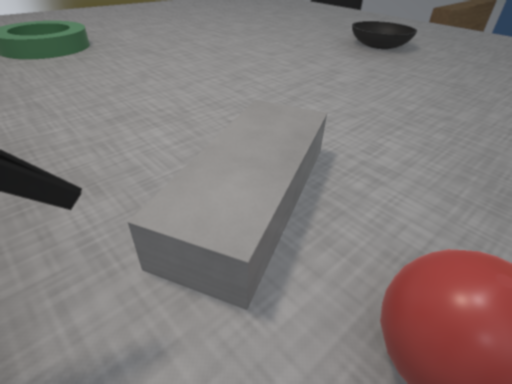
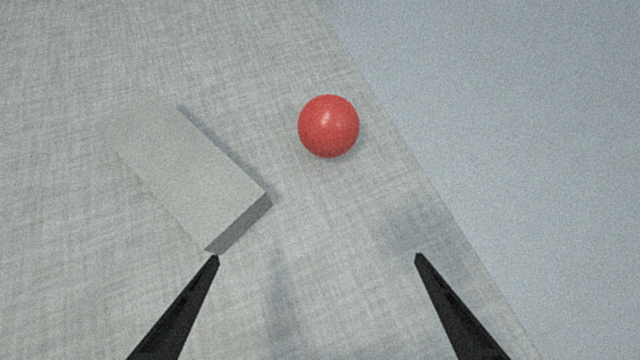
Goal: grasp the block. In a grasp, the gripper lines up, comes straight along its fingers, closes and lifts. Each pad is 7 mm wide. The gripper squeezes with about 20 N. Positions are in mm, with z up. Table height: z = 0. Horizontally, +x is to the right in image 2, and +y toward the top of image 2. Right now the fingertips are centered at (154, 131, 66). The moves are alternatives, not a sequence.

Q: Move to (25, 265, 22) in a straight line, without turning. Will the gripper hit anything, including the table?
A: Yes.

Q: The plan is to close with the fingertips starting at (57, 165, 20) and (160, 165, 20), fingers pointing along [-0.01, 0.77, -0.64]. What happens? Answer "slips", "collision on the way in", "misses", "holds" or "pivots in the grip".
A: collision on the way in

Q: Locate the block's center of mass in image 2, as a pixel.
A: (185, 166)

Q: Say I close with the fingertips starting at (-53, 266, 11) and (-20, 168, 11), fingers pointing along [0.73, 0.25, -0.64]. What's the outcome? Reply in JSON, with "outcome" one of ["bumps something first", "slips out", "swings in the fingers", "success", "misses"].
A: {"outcome": "misses"}

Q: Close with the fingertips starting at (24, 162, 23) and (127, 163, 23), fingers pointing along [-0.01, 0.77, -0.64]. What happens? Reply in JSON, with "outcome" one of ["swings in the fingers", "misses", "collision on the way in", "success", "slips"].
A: {"outcome": "slips"}

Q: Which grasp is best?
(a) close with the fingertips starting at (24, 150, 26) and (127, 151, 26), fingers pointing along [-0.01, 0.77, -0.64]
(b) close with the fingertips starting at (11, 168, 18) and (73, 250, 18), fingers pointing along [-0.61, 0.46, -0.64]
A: (b)
